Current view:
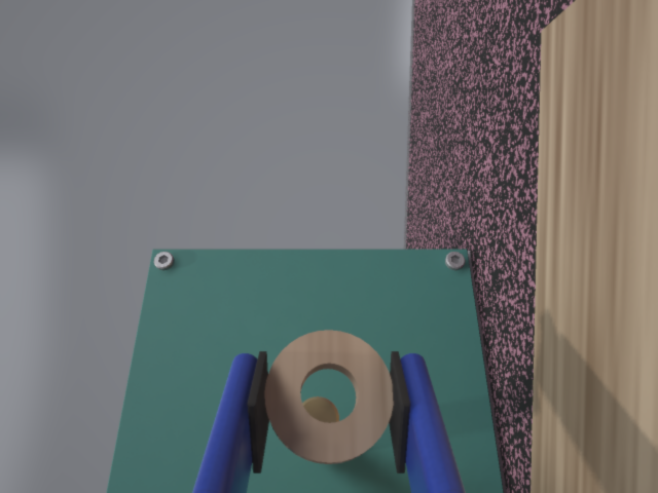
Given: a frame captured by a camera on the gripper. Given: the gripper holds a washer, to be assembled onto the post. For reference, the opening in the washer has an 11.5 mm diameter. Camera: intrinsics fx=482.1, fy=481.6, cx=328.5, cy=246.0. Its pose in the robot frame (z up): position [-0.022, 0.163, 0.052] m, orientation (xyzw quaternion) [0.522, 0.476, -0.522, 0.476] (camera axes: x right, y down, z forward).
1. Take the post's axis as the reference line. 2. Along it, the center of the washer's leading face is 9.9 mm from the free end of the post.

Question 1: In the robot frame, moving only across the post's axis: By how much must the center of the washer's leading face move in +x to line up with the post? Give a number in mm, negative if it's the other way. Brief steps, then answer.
Move right ≈ -2.4 mm, along [0.00, 0.00, -1.00]
Move down in the image ≈ 2.9 mm, along [0.93, 0.38, 0.00]
x: -2.4 × 0.0 + 2.9 × 0.93 = 2.7 mm
Answer: +2.7
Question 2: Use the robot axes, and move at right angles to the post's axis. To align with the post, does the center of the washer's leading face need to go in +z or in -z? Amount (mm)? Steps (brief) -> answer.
Move right ≈ -2.4 mm, along [0.00, 0.00, -1.00]
Move down in the image ≈ 2.9 mm, along [0.93, 0.38, 0.00]
z: -2.4 × -1.0 + 2.9 × 0.0 = 2.4 mm
Answer: +z, 2.4 mm
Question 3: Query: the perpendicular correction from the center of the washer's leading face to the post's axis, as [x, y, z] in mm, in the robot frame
[2.7, 1.1, 2.4]
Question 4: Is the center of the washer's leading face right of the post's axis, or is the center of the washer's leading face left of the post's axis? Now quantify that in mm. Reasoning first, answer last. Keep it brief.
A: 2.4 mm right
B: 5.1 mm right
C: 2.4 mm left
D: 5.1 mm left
Leading end at (328, 396), post at (317, 418)
Gap along the axis ≈ 9.9 mm
Pushed straight on, it lands at (328, 405)
Its miss has a component of 10.8 px right
Scale that way ≈ 4.49 px/mm
Offset = 10.8 / 4.49 = 2.4 mm
Answer: A
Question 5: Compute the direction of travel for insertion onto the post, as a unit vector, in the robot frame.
[0.38, -0.93, 0.00]
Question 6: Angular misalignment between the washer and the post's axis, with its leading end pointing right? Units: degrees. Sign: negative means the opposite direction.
-3
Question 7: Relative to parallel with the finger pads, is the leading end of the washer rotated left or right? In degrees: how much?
Left, 3°
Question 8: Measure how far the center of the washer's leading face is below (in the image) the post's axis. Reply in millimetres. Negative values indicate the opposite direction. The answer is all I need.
-2.9
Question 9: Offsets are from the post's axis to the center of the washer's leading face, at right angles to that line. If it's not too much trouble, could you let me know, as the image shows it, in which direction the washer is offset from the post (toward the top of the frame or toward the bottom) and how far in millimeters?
Toward the top of the frame, 2.9 mm
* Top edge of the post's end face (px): (317, 399)
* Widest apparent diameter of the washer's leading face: 127 px
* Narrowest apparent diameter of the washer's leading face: 123 px
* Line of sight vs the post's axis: 8°
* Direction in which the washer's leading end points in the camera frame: [-0.06, 0.47, 0.88]
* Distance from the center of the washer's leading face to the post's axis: 3.8 mm
